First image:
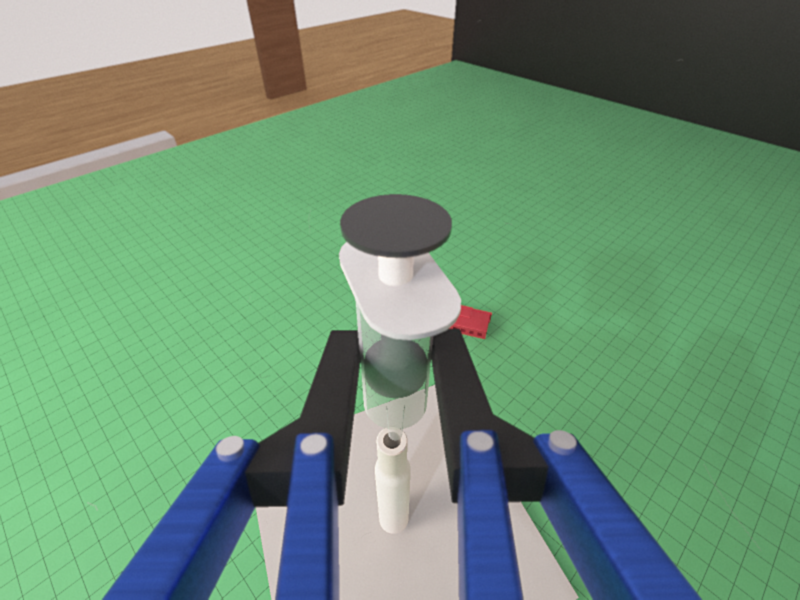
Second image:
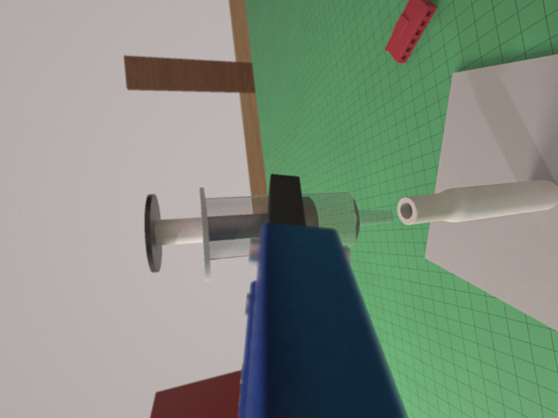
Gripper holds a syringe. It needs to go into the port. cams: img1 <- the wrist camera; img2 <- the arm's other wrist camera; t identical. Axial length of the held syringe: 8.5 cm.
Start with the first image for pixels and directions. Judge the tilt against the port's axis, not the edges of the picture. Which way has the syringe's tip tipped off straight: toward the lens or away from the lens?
Toward the lens, by 3°.

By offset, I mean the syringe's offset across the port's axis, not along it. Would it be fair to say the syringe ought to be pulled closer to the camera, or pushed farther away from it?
pushed

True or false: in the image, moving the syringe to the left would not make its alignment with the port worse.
True

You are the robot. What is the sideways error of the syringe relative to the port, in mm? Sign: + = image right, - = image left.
+1 mm
